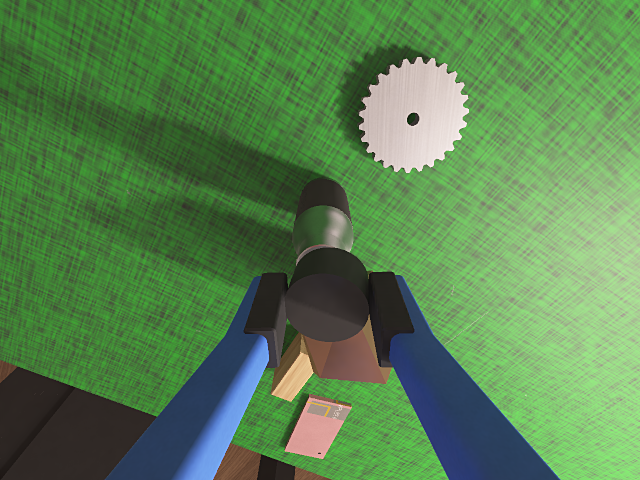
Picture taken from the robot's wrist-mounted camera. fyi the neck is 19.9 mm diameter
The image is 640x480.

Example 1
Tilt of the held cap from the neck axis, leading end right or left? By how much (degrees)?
right, 6 degrees

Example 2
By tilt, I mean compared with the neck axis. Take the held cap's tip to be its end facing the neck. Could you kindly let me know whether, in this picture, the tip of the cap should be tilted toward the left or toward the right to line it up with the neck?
The tip should be tilted toward the left.

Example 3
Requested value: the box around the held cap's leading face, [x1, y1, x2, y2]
[294, 246, 368, 309]

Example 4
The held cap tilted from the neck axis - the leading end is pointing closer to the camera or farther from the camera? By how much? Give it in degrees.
0 degrees

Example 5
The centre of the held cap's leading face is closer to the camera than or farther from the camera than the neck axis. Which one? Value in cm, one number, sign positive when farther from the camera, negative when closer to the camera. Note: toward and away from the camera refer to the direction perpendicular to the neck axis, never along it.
-0.32

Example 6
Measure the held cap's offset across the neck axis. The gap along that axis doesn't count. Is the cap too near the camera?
Yes

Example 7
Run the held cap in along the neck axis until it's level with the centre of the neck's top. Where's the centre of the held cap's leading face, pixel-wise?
(330, 261)

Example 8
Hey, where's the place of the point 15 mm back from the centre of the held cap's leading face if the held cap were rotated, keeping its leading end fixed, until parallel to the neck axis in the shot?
(331, 308)

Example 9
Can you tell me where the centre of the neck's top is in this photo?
(322, 268)

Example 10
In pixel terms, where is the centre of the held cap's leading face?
(330, 279)

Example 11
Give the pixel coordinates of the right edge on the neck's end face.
(348, 268)
